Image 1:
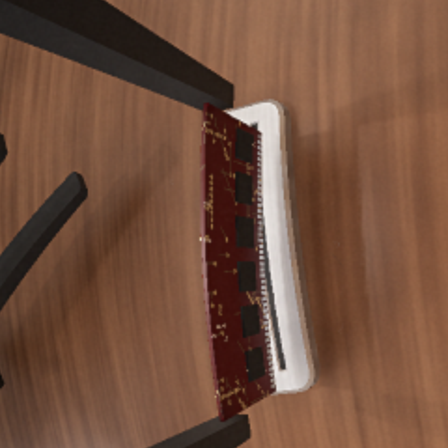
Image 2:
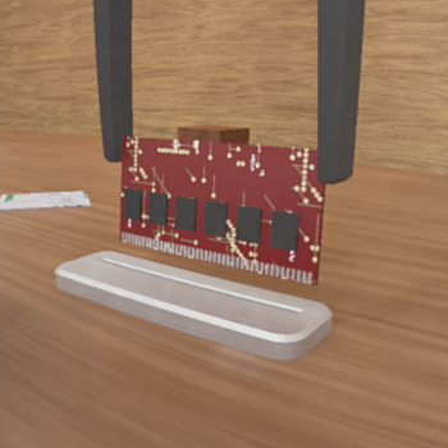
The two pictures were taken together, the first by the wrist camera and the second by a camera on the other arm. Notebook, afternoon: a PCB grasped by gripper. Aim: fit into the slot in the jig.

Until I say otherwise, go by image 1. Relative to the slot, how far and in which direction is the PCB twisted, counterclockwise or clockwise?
It's twisted 4° clockwise.
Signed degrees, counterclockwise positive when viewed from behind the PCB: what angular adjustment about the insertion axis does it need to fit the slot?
+4
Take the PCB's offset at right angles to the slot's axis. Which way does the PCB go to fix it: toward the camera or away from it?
Away from the camera, 4.1 mm.
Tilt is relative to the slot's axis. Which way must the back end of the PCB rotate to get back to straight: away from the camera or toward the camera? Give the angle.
Away from the camera, 4°
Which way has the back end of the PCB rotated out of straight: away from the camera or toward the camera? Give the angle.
Toward the camera, 4°
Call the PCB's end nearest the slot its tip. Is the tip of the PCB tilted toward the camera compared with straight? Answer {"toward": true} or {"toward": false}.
{"toward": false}
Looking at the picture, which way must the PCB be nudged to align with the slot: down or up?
Up
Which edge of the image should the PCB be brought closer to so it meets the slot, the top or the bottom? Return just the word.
top
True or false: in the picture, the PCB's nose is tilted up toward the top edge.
False
